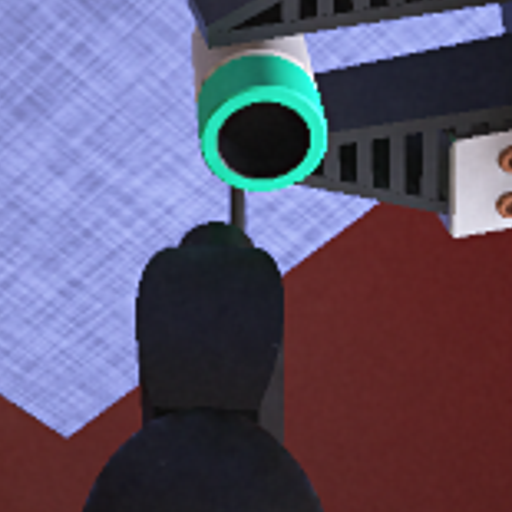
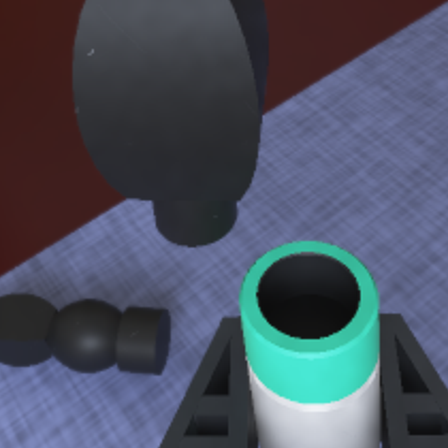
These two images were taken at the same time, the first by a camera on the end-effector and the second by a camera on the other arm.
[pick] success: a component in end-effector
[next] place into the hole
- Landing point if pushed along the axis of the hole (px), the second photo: [201, 247]
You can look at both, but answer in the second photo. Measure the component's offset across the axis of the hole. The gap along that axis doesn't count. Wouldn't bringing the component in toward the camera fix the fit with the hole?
Yes
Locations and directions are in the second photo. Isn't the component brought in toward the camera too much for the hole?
No
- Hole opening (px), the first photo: [263, 141]
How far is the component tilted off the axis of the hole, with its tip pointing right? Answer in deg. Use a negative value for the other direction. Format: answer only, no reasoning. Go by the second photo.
-1
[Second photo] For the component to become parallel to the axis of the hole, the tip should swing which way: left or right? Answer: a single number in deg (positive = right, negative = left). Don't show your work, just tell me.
1
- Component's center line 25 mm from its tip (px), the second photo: [175, 42]
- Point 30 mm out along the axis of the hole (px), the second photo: [292, 89]
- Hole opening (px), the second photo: [307, 293]
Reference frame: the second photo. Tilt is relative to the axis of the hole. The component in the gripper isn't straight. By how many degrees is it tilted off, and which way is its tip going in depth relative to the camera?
5°, tip toward the camera
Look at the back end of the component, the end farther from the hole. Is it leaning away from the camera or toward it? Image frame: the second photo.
Away
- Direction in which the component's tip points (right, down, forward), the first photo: [0.14, -0.52, 0.84]
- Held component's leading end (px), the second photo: [196, 218]
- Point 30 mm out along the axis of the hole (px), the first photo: [289, 291]
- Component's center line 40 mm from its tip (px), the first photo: [206, 485]
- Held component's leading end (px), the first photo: [217, 251]
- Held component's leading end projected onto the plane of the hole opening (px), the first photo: [214, 228]
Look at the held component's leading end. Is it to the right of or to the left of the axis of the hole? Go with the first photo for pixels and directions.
Left
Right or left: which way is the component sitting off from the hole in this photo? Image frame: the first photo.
left
